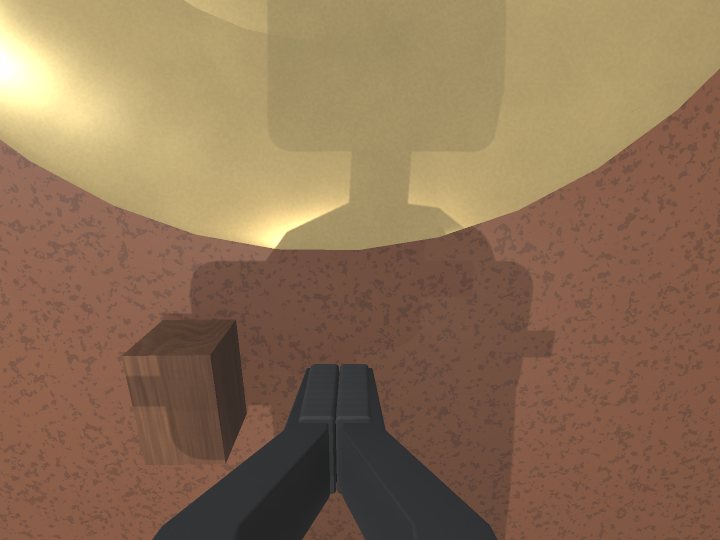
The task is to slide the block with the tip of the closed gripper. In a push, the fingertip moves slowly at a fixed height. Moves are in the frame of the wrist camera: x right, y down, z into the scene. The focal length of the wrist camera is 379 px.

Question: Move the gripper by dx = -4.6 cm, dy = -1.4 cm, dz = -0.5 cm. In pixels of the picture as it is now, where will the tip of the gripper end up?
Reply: [175, 353]

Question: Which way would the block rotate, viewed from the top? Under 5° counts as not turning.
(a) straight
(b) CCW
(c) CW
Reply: b

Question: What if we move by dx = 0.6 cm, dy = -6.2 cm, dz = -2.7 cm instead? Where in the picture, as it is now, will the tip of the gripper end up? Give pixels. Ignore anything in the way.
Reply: [360, 160]
